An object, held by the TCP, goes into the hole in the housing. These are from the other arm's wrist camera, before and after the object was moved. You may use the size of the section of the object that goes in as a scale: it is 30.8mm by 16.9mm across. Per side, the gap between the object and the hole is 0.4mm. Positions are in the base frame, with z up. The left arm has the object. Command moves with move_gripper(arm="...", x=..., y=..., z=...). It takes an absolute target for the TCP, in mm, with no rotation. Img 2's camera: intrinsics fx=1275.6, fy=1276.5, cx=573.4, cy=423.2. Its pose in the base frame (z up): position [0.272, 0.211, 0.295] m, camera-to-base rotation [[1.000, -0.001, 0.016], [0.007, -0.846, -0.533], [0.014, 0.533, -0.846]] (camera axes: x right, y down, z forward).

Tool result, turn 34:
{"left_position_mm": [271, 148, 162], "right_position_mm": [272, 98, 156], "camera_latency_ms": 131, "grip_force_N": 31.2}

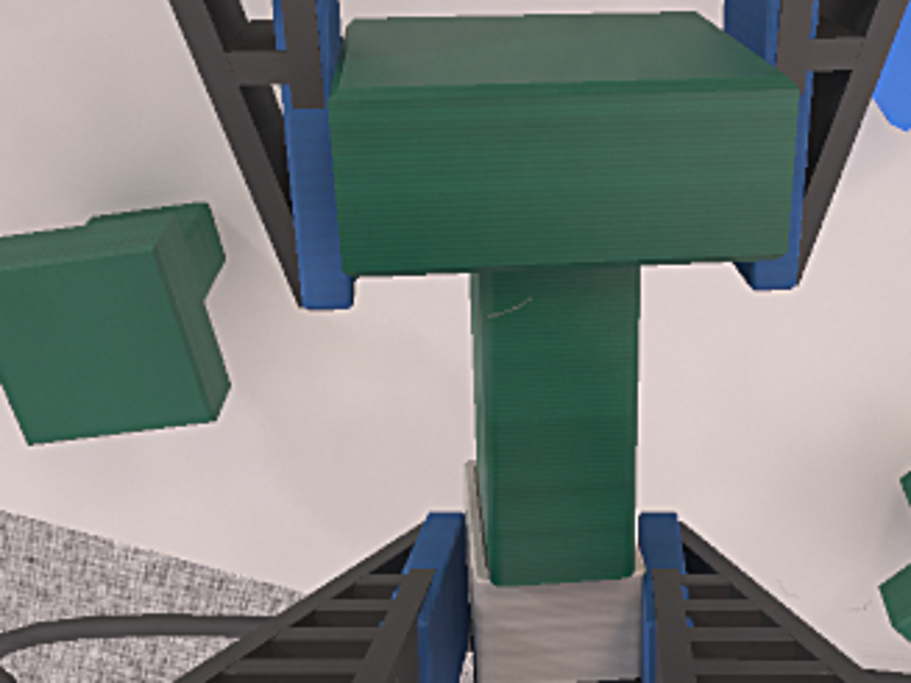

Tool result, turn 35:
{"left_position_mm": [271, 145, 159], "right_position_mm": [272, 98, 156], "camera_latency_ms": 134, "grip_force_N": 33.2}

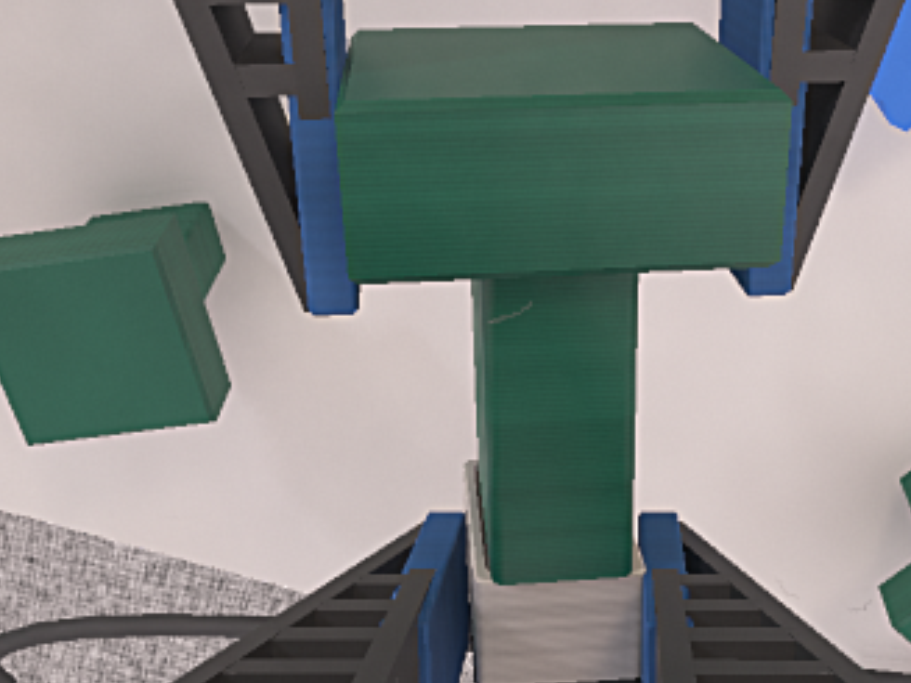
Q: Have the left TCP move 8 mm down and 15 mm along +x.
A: move_gripper(arm="left", x=286, y=145, z=151)
